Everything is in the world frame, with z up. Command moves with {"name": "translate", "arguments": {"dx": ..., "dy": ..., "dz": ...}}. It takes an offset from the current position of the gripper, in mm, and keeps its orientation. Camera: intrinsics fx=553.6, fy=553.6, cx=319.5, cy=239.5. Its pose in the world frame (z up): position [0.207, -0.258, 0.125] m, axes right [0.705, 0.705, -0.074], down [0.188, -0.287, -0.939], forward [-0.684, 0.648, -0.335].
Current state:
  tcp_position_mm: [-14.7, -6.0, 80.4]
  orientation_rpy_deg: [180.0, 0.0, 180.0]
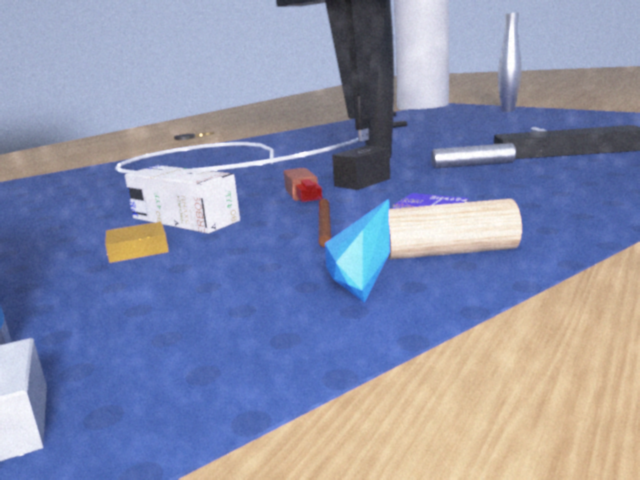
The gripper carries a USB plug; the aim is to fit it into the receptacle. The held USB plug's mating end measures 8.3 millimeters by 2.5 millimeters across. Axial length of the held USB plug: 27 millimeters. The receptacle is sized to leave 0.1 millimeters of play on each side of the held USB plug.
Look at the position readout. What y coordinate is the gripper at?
-6.0 mm
